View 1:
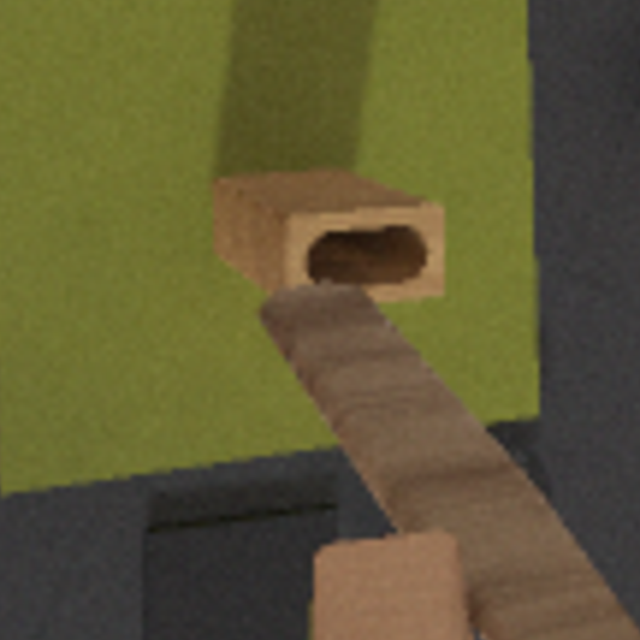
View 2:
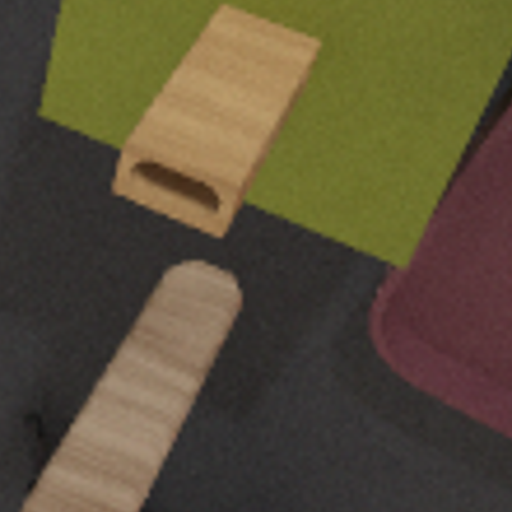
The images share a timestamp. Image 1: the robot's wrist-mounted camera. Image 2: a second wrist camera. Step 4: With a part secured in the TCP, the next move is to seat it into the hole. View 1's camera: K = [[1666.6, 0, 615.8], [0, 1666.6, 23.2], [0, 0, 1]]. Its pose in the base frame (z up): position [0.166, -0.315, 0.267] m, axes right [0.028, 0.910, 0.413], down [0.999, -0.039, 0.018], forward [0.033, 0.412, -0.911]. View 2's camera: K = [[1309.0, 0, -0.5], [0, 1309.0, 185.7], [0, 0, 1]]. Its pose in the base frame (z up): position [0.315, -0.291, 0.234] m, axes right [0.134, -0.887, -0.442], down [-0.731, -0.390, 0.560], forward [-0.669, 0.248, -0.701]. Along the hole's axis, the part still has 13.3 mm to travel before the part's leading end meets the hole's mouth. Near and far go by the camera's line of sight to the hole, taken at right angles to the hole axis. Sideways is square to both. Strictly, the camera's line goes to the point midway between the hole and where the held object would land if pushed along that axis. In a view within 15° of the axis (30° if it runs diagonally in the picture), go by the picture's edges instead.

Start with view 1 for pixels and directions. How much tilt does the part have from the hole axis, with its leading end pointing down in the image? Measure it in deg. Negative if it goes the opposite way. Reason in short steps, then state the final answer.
Leading end at (303, 294)
50 mm back along its center line: (472, 514)
If it were straight, that would be at (478, 414)
The difference has a component of 90.6 px down in the image
At about 14.85 px/mm, that's 90.6 / 14.85 = 6.1 mm
Its tail end leans asin(6.1 / 50) = 7° that way, so its leading end points up in the image
So: -7
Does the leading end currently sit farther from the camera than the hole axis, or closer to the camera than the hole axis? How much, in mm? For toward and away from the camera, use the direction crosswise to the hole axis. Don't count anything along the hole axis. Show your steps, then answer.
View 1: leading end at (303, 294), hole at (367, 257)
View 2: leading end at (212, 272), hole at (174, 189)
Let g be the gap along the axis, d the offset away from view 1's camera, and s the offset downward in view 1
s ≈ 6.4 mm
In view 1 it looks -3.7 mm out along the axis: 0.31 g + 0.95 d - 0.05 s = -3.7
In view 2 it looks 6.7 mm out along the axis: 0.66 g - 0.31 d - 0.69 s = 6.7
Solving: g = 13.2 mm, d = -7.9 mm
So: Closer, 7.9 mm
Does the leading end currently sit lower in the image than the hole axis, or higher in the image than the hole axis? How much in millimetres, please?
Lower, 6.4 mm
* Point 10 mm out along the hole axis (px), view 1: (395, 271)
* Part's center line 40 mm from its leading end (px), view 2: (106, 463)
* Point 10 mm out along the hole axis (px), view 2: (148, 230)
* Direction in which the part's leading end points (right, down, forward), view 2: [0.41, -0.45, 0.79]
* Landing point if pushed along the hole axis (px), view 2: (243, 214)
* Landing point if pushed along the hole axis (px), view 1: (273, 273)
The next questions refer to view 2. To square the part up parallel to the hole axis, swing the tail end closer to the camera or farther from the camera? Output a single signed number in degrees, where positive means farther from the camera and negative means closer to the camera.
8
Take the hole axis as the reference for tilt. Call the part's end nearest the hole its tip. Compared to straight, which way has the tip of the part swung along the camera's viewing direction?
Away from the camera
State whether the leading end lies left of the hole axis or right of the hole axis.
Right
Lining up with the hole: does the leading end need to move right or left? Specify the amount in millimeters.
Left, 10.0 mm
